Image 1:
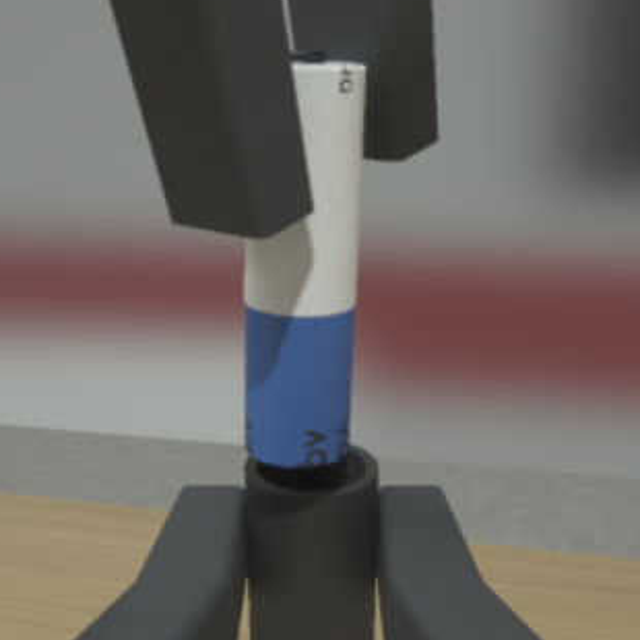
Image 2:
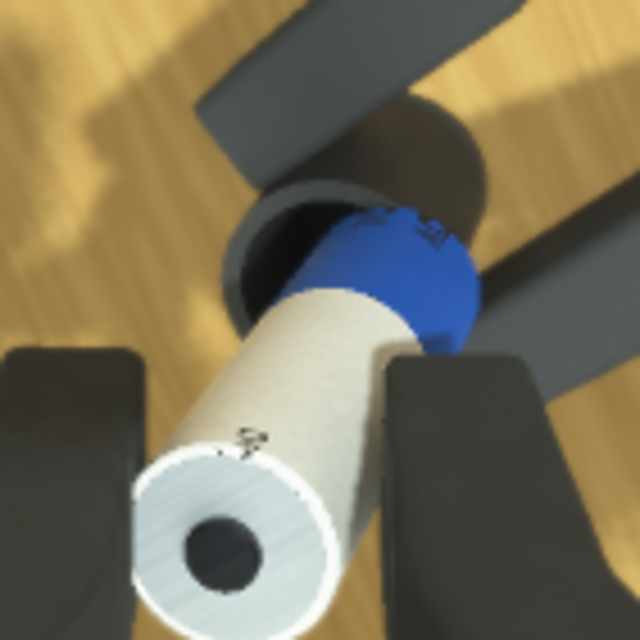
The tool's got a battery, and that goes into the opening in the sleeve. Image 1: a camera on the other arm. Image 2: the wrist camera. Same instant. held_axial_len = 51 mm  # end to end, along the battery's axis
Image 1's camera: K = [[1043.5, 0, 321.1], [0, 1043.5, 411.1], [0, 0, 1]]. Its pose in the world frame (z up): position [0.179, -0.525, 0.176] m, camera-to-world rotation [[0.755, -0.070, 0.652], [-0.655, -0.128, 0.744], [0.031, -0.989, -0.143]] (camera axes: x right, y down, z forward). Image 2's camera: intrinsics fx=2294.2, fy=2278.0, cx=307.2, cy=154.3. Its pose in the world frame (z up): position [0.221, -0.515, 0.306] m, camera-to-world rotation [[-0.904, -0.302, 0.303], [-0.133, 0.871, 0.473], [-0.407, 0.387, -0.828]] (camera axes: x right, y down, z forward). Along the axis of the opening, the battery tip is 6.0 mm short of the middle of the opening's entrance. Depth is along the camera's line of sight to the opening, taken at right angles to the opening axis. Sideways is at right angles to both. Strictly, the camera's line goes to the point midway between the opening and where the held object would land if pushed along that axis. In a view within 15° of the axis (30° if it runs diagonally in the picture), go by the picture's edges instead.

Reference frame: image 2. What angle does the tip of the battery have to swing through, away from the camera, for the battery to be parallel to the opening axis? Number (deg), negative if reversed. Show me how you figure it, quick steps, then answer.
If it were straight, the battery would be seen about 22° from end-on
It's seen about 23° from end-on
Its rear end leans 23 - 22 = 1° further from the camera, so its tip points nearer to the camera
Final answer: 1
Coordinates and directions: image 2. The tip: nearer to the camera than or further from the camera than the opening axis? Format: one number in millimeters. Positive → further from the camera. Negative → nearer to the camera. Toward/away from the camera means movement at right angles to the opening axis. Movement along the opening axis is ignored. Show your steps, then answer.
Image 2: tip at [395, 286], opening at [331, 288]
Image 1: tip at [296, 448], opening at [311, 466]
Let g be the gap along the axis, d the offset away from image 2's camera, and s the offset to the right in image 2
s ≈ 4.7 mm
In image 2 it looks -2.7 mm out along the axis: 0.38 g + 0.92 d - 0.03 s = -2.7
In image 1 it looks 2.4 mm out along the axis: 0.9 g + 0.4 d - 0.19 s = 2.4
Solving: g = 6.0 mm, d = -5.3 mm
Final answer: -5.3
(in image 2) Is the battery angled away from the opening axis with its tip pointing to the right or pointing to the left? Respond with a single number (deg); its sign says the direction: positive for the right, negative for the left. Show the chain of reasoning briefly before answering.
Tip at [395, 286]
50 mm back along its center line: [225, 550]
If it were straight, that would be at [265, 554]
The difference has a component of 36.4 px to the left
At about 16.04 px/mm, that's 36.4 / 16.04 = 2.3 mm
Its rear end leans asin(2.3 / 50) = 3° that way, so its tip points to the right
Final answer: 3
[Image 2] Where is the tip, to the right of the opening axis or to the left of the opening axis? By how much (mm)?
4.7 mm right
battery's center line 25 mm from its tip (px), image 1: [301, 268]
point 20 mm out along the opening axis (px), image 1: [310, 335]
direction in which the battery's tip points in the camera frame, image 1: [-0.03, 0.93, 0.35]
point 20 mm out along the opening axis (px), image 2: [282, 373]
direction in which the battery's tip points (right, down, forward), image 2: [0.25, -0.28, 0.93]
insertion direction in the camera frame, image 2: [0.20, -0.28, 0.94]
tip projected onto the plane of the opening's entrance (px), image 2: [406, 263]
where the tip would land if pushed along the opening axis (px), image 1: [297, 487]
